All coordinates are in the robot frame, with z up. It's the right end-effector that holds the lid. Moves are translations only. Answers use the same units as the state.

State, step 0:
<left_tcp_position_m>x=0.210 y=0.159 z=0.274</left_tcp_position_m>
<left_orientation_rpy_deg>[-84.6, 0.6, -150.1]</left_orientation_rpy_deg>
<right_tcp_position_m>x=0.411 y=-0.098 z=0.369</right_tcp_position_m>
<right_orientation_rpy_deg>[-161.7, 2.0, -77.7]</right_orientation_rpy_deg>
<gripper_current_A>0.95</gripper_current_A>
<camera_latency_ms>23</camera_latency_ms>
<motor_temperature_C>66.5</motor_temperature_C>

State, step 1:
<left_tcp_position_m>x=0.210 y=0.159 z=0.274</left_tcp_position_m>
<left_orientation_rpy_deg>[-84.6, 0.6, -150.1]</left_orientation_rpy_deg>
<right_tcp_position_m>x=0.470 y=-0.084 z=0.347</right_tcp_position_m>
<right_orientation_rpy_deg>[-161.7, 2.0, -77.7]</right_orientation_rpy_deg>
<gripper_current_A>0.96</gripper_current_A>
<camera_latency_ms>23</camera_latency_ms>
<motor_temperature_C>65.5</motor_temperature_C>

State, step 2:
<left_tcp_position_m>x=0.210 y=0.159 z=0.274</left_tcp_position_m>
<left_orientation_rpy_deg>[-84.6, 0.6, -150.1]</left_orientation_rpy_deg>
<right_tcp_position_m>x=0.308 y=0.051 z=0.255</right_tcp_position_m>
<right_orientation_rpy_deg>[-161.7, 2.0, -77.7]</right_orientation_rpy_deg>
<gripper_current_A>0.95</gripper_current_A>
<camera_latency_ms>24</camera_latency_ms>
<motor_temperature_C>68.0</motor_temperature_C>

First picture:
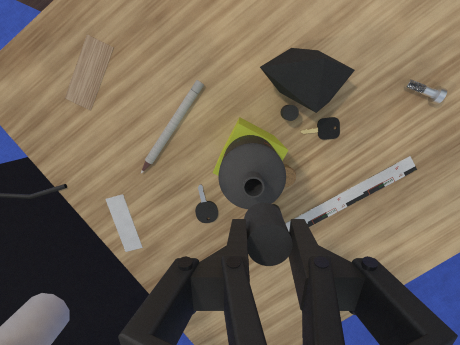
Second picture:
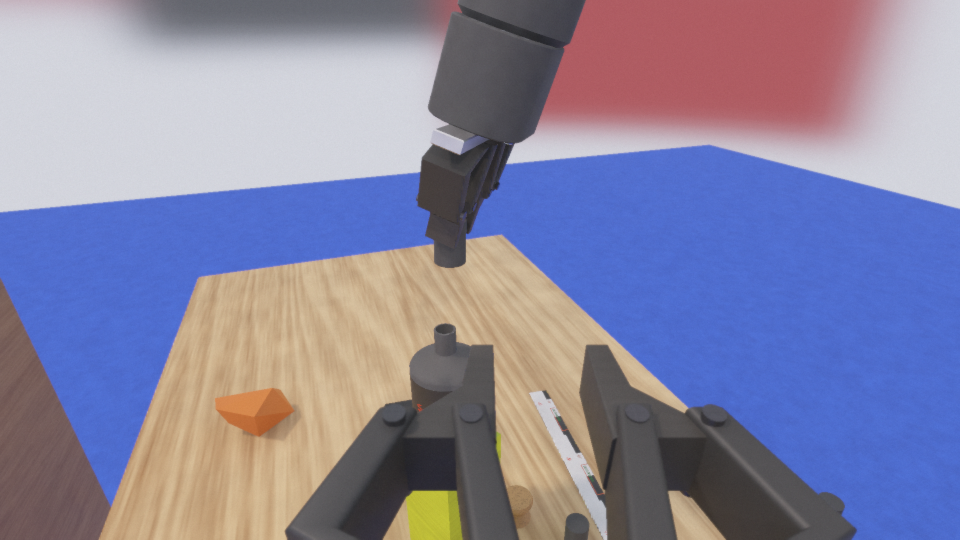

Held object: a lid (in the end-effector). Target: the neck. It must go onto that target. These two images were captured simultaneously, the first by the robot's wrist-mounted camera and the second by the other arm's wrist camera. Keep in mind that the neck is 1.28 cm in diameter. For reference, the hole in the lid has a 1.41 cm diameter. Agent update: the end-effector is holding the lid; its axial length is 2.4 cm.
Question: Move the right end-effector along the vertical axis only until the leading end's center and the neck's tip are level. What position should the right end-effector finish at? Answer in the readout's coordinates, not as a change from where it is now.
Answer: x=0.308 y=0.051 z=0.213
